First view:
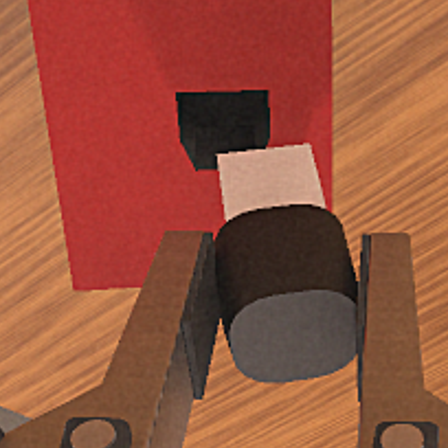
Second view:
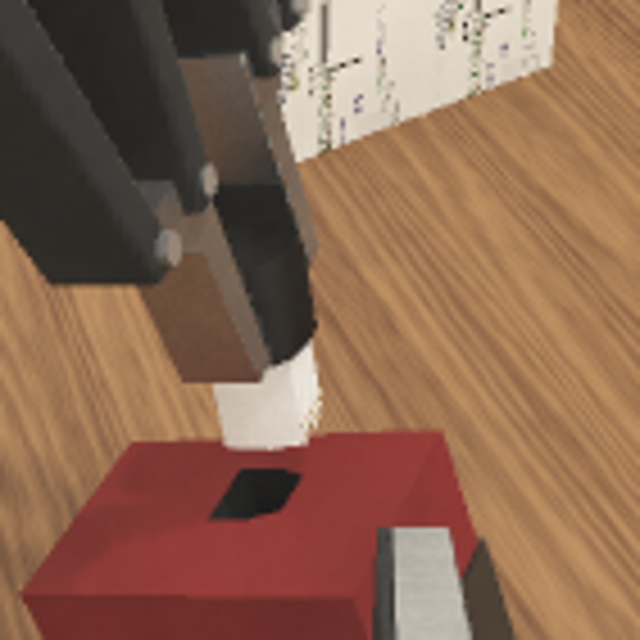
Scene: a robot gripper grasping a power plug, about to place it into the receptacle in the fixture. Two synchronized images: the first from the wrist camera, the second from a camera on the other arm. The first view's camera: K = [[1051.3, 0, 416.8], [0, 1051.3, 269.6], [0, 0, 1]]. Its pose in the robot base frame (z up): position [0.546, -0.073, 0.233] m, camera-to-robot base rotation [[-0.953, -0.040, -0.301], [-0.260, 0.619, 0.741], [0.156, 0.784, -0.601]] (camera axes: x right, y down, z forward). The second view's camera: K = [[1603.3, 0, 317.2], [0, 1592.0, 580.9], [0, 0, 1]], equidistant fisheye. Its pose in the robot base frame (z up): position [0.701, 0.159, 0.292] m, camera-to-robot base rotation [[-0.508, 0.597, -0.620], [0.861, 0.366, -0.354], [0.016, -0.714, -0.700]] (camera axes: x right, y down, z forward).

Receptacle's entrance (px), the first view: [225, 131]
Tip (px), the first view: [267, 183]
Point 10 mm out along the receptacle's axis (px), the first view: [226, 158]
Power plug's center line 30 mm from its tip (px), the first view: [291, 312]
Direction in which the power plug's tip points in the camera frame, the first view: [-0.22, -0.64, 0.73]
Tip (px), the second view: [277, 427]
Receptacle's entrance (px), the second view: [257, 493]
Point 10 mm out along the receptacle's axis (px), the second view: [238, 447]
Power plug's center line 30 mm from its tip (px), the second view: [246, 273]
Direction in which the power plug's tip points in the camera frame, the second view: [0.15, 0.78, 0.61]
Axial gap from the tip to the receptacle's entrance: 0.97 cm
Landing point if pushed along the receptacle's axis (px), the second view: [294, 472]
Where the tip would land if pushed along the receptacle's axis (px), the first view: [263, 156]

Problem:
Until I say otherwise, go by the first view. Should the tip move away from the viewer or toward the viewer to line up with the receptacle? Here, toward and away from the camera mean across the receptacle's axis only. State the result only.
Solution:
Toward

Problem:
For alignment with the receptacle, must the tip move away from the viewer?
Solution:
No

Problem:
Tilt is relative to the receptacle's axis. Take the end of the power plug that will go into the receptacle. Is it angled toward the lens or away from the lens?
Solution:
Toward the lens

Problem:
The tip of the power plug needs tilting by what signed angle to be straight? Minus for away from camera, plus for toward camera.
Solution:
-8.6°

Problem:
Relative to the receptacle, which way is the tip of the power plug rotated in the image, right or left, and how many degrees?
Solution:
Left, 2.2 degrees

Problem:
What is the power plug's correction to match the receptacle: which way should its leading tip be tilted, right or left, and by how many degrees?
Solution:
Right, 2.2 degrees

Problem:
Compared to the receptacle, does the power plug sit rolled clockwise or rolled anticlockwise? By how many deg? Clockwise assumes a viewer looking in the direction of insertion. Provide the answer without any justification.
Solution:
Anticlockwise, 3.6°

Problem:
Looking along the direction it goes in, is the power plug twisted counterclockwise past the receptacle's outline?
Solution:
Yes.

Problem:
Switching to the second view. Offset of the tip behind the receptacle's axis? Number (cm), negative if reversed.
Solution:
0.21
